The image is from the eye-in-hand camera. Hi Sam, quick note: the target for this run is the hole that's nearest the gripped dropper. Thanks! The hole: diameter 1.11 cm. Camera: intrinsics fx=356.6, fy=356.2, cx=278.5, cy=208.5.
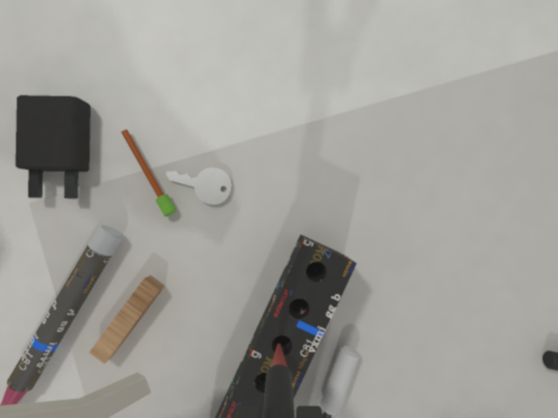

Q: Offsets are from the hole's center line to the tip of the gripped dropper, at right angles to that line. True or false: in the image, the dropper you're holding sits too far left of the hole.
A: True
